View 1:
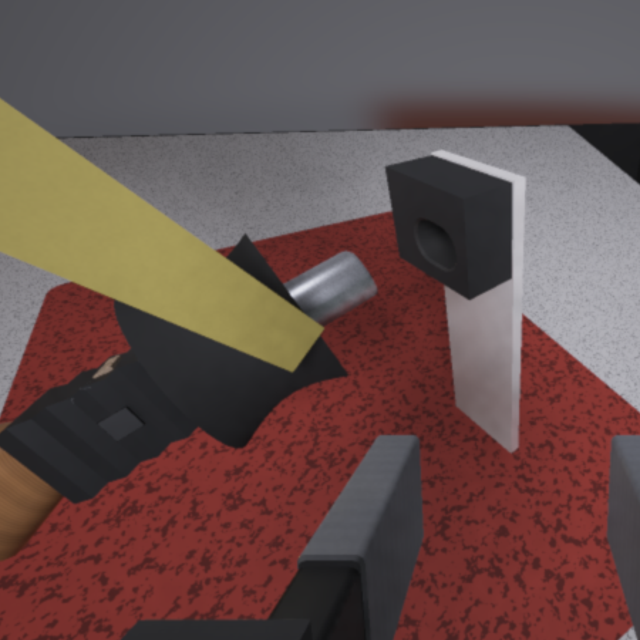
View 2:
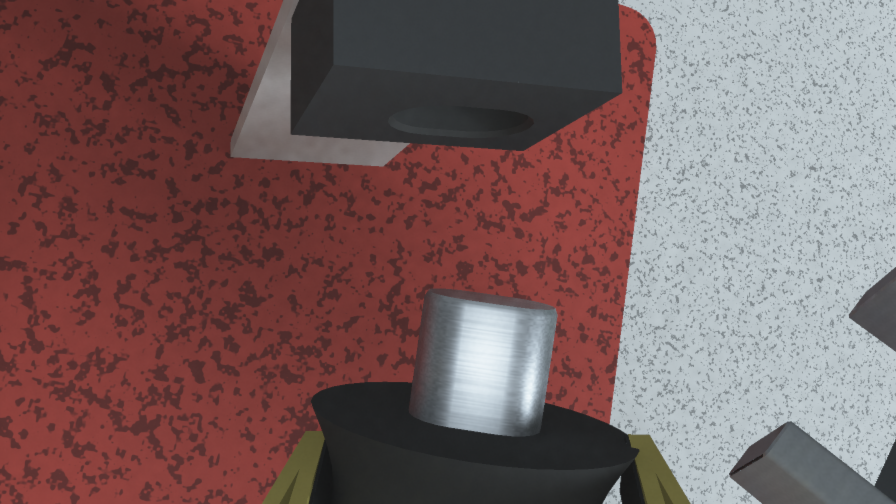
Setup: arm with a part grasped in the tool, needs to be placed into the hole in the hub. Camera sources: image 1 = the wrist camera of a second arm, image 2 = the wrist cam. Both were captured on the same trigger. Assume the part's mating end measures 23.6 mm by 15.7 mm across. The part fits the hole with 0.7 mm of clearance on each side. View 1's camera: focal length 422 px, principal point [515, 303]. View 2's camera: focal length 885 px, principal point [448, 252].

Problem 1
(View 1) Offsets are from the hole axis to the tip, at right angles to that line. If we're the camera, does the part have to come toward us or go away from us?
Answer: away from us

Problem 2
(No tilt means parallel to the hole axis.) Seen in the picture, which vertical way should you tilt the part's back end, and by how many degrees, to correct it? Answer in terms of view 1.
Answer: Up, 9°

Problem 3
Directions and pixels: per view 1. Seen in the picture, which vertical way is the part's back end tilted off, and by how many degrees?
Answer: Down, 9°

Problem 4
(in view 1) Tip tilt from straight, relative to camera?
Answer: 11° toward the camera.

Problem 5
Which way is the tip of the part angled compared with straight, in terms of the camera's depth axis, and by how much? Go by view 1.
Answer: Toward the camera, 11°

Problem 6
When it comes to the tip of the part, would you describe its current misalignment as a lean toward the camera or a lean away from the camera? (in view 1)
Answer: Toward
